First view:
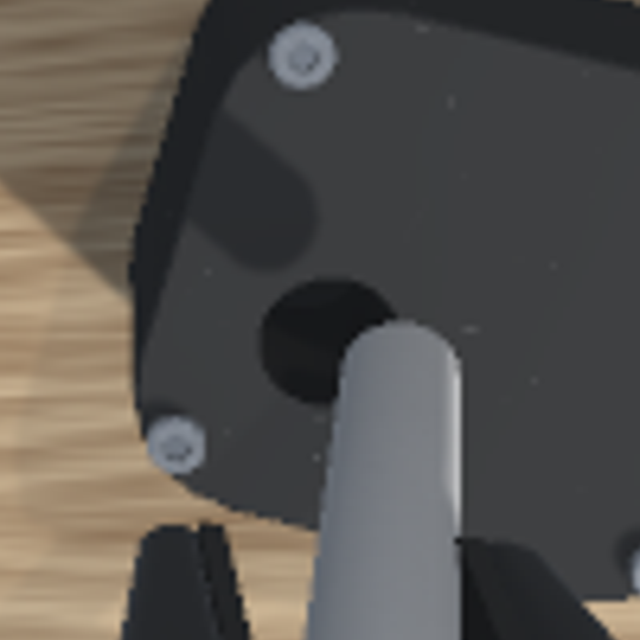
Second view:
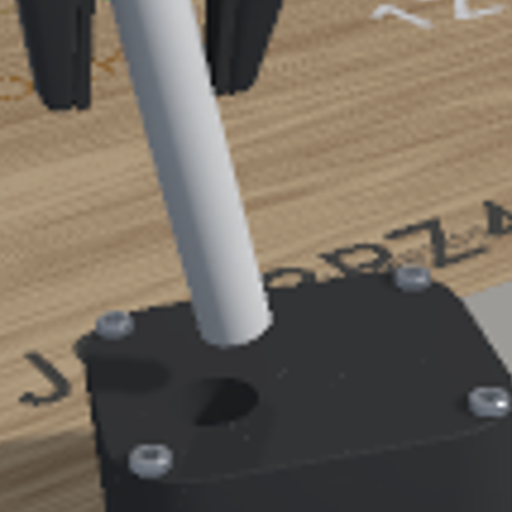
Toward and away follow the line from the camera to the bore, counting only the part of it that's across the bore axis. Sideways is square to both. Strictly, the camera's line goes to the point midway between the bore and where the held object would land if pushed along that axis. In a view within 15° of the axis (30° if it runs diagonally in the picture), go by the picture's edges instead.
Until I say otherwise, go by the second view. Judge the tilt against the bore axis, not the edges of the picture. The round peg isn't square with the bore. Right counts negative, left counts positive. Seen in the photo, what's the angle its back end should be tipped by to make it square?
-9°
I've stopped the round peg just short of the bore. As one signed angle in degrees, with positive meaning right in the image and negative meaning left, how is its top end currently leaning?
-9°
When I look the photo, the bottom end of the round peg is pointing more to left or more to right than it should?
right
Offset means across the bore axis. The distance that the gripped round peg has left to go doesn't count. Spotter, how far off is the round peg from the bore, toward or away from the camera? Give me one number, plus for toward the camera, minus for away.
-2.7 mm
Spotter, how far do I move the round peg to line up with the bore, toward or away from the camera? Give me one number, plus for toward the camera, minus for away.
+2.7 mm
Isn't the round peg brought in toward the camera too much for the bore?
No
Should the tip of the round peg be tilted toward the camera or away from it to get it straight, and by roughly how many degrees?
Toward the camera, 3°
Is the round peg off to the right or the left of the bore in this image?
The right
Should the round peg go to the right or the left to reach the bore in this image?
The left
